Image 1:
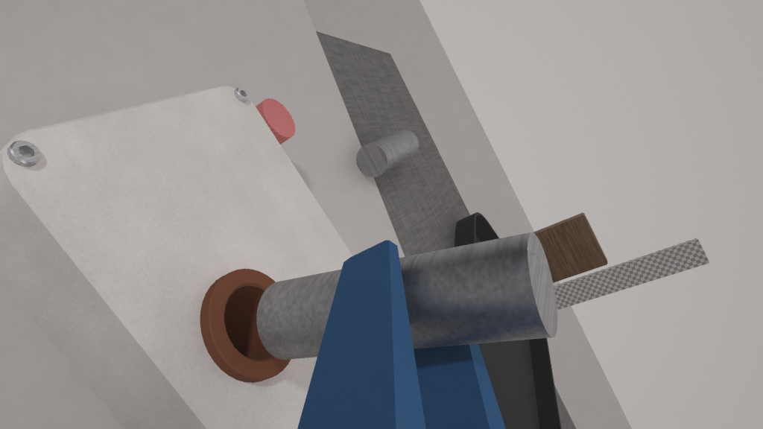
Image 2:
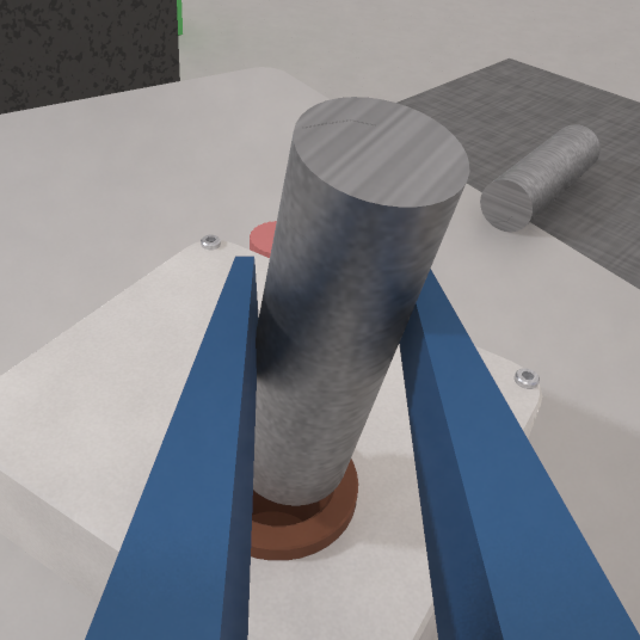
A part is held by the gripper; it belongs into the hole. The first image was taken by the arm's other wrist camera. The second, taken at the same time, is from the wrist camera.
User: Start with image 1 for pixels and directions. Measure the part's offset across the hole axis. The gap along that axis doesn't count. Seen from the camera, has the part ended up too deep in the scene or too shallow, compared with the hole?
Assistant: Too deep
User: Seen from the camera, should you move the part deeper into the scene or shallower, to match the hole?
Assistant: Shallower
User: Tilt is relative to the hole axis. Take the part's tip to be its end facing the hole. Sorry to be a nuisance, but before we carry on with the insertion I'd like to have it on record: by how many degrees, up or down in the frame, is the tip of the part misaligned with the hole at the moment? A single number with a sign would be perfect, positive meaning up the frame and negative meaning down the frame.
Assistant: +11°
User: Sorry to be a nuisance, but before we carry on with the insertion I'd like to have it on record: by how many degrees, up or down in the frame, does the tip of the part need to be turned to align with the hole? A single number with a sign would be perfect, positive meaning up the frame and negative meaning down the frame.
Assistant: -11°
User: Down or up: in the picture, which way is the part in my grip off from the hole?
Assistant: down
